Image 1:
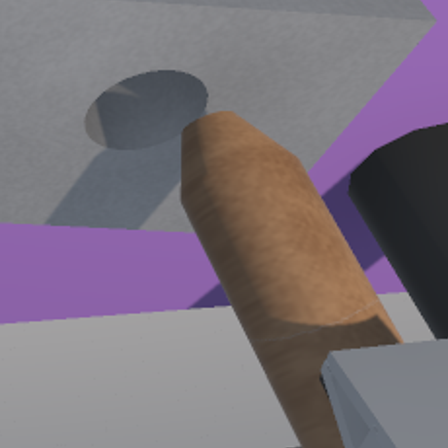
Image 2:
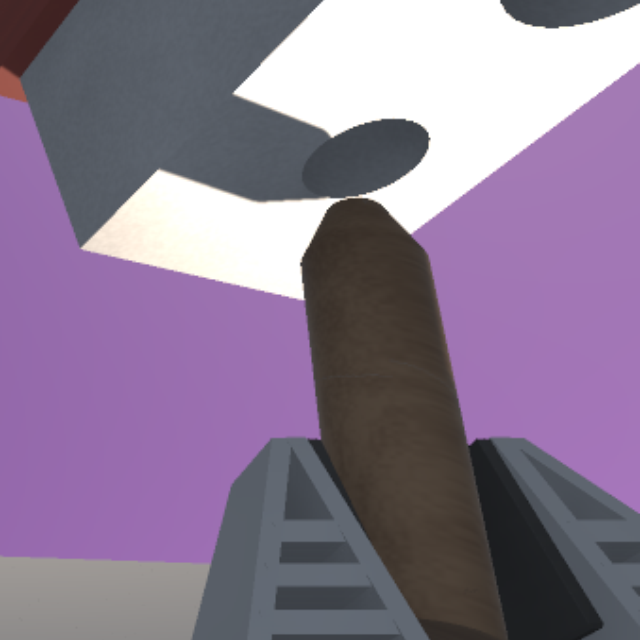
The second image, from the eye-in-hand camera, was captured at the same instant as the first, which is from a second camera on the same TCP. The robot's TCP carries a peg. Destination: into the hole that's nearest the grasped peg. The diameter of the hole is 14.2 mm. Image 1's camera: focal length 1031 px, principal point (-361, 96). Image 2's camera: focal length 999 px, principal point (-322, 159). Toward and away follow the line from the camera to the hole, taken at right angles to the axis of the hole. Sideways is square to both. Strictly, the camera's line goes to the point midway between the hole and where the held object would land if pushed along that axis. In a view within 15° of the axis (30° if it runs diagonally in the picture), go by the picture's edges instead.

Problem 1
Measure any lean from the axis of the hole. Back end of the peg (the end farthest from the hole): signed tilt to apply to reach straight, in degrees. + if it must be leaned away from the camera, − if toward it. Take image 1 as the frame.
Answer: -17°

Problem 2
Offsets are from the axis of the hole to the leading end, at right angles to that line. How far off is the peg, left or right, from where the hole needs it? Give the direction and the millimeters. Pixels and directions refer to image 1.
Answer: 5.6 mm right

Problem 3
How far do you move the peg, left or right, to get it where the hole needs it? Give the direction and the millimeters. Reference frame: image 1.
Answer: 5.6 mm left

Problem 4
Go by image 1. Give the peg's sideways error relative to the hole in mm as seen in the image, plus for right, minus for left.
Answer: +5.6 mm
